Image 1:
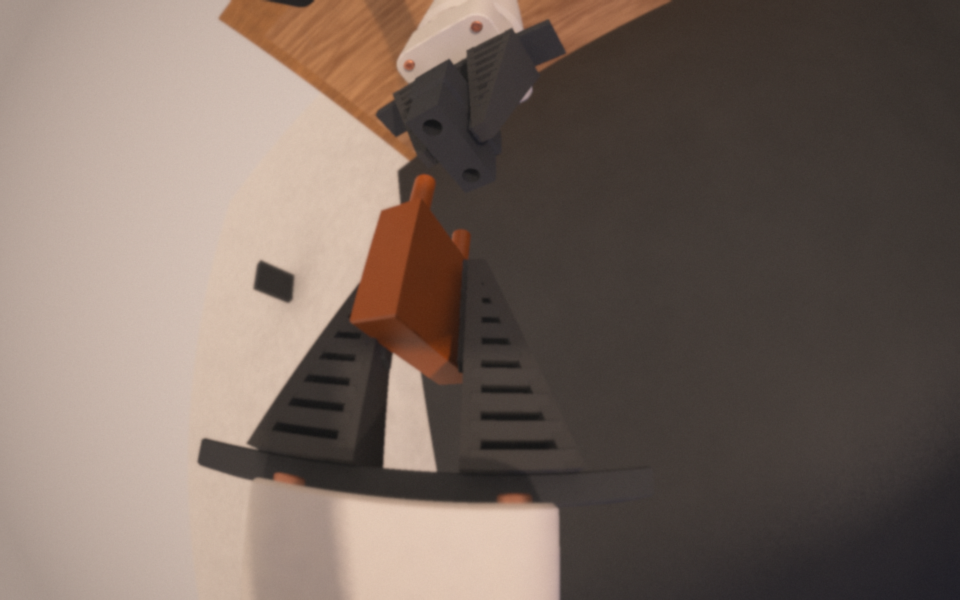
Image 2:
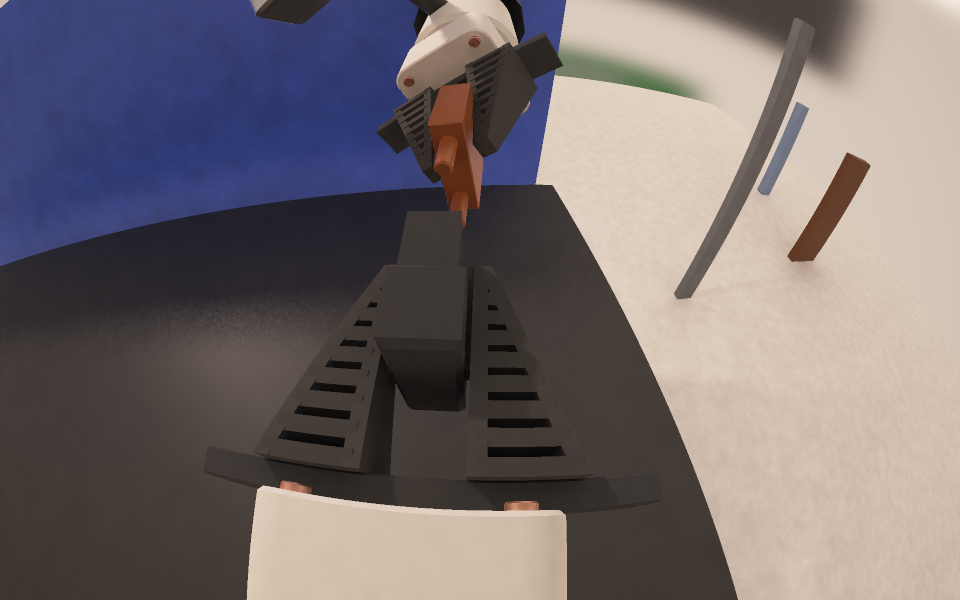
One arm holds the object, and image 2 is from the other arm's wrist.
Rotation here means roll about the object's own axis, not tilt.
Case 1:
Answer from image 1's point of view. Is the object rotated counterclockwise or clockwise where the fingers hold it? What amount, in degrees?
25° counterclockwise
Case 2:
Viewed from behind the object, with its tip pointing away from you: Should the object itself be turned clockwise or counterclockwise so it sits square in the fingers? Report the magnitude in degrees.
25° clockwise
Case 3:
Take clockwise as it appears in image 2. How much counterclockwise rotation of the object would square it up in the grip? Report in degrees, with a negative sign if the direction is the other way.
25
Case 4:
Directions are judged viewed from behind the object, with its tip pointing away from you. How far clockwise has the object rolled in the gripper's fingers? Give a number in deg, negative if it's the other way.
-25
